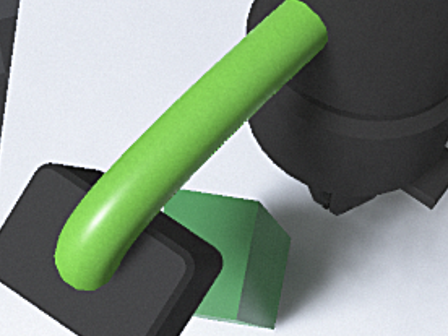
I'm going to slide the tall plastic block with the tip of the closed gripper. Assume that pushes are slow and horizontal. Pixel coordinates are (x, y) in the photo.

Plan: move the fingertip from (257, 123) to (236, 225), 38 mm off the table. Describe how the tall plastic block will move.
It slides along with almost no turn.
